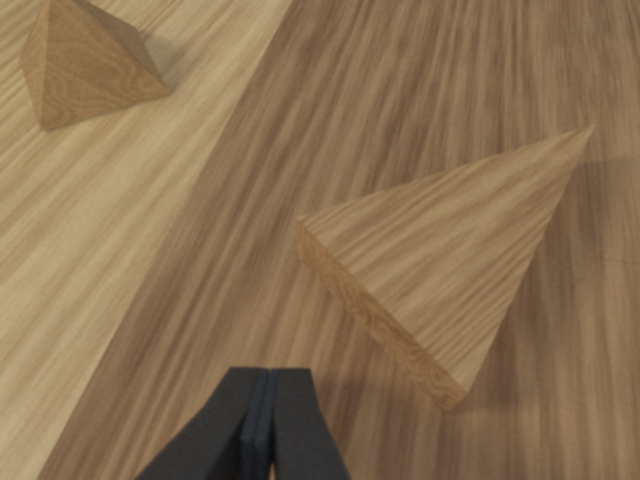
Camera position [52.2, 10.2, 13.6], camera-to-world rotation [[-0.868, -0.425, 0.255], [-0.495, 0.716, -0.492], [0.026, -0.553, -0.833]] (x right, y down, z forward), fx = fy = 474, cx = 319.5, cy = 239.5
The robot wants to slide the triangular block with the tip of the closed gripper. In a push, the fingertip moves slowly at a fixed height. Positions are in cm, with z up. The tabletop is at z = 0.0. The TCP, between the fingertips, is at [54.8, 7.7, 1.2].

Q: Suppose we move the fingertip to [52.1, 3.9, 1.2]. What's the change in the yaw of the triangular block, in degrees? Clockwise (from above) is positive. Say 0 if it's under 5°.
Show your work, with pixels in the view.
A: The push goes from [270, 391] to [425, 323].
In the view, it goes mostly right.
The center of mass is at [451, 247].
The push's line passes below the center of mass.
Pushing right, below the center of mass, turns it counterclockwise.
Answer: -15
